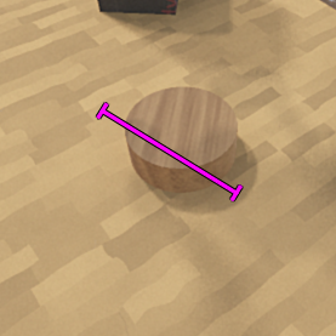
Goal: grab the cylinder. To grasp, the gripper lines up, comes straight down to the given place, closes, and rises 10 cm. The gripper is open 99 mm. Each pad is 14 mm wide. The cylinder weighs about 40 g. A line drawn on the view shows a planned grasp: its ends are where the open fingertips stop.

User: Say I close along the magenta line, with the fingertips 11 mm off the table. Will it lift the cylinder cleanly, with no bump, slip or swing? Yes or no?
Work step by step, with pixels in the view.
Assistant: Open fingertips: (102, 110) and (236, 193)
Way in: clear.
The fingers overlap it by 11 mm from their tips.
Width at the pads: 60 mm
Once gripped, the pads press on it about 15° from head-on.
Weight: about 40 g
Center of mass: (182, 137), 13 mm horizontally from the middle of where it's gripped
The pads can hold that.
Answer: Yes
